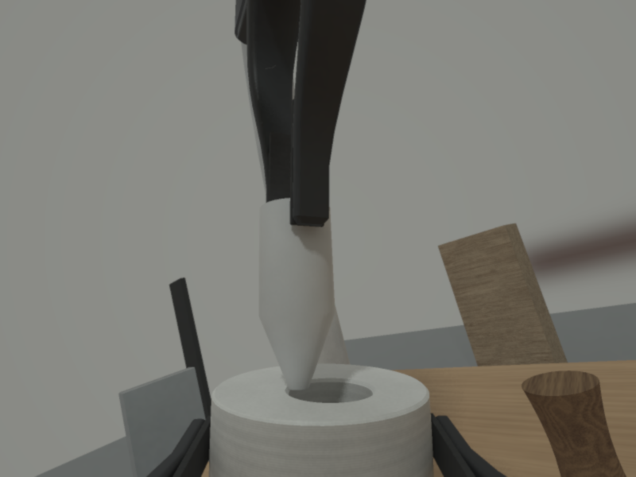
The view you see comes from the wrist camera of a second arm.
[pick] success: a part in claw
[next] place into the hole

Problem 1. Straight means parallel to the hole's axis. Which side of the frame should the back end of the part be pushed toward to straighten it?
Right
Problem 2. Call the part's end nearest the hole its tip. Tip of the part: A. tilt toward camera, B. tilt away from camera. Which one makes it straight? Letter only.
B
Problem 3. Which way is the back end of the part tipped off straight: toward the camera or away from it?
The back end is tipped away from the camera.
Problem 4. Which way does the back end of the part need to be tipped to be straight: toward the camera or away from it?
The back end needs to be tipped toward the camera.
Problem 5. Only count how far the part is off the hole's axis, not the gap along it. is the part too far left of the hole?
yes
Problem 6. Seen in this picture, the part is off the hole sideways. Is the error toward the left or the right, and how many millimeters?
Toward the left, 9.7 mm
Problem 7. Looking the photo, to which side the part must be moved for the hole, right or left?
Right
